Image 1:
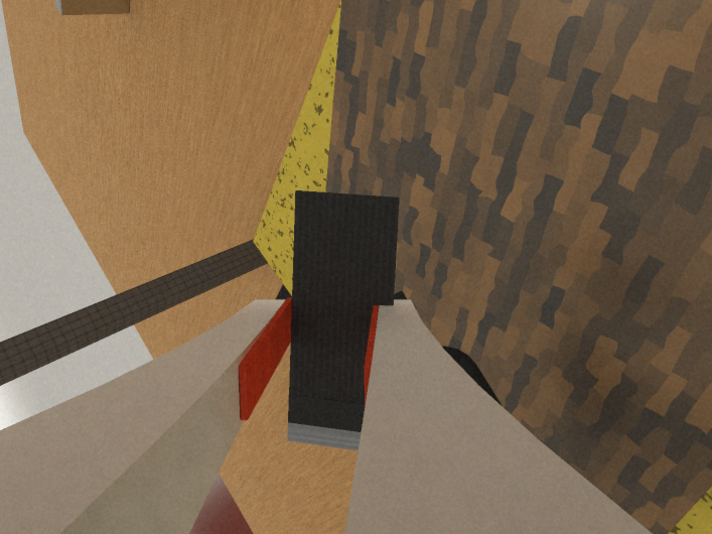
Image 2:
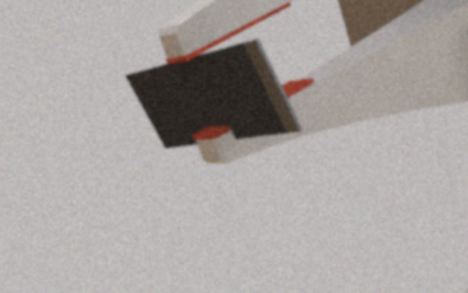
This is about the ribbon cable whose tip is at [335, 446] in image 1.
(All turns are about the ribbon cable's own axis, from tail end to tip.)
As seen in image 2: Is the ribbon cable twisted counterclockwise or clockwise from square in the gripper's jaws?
Counterclockwise
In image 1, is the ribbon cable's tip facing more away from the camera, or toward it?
Away
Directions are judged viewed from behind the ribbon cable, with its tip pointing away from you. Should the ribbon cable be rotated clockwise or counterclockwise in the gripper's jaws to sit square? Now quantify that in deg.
Counterclockwise, 8 degrees
